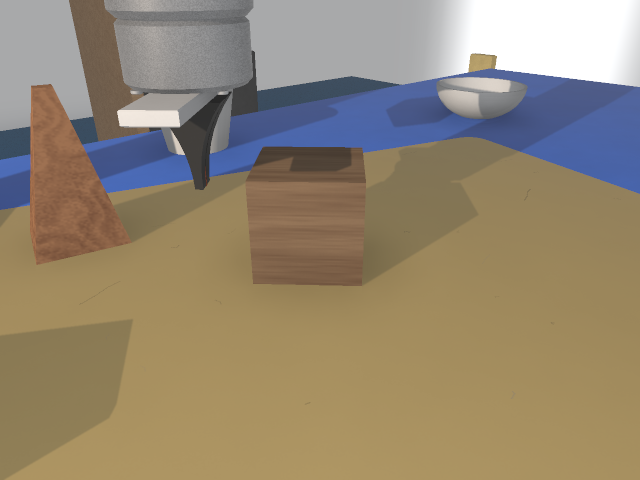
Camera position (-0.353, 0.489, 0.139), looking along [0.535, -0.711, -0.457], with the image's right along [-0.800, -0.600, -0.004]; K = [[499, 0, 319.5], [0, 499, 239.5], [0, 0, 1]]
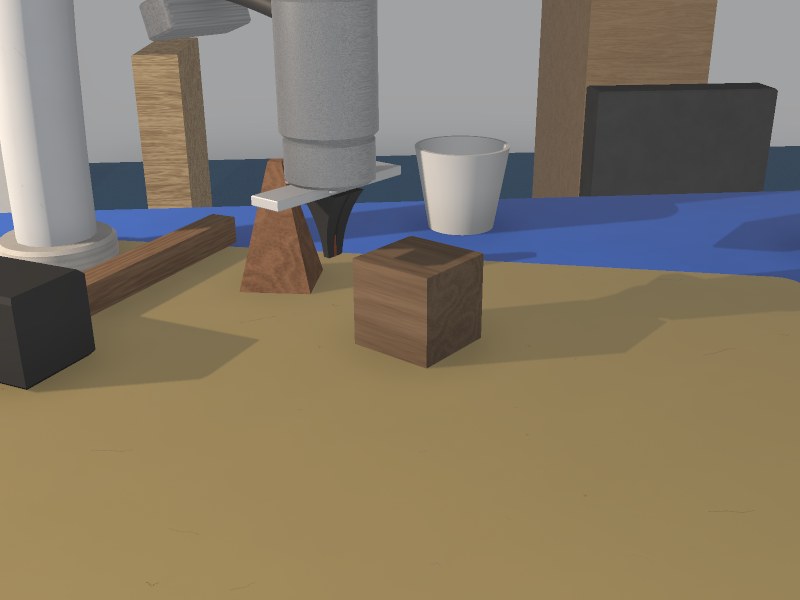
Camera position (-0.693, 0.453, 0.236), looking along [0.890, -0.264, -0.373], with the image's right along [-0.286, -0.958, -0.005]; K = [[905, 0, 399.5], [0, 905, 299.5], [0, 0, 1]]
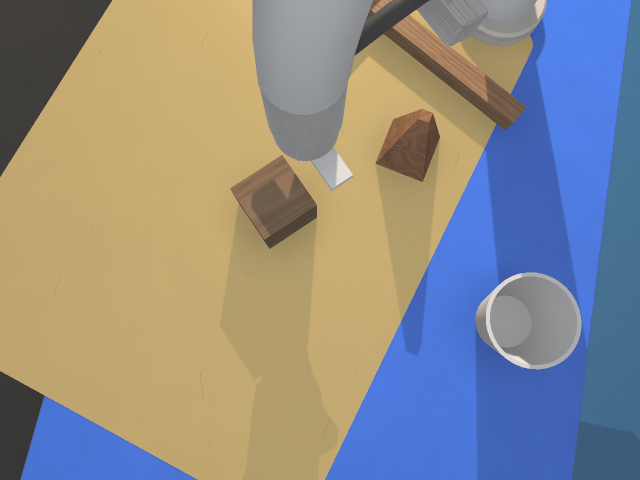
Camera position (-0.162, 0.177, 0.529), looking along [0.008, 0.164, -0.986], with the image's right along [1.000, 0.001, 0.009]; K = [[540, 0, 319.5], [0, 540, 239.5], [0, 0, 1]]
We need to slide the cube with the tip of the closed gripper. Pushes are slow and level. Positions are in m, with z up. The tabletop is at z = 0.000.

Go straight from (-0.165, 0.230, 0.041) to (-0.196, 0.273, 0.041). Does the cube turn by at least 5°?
Yes.
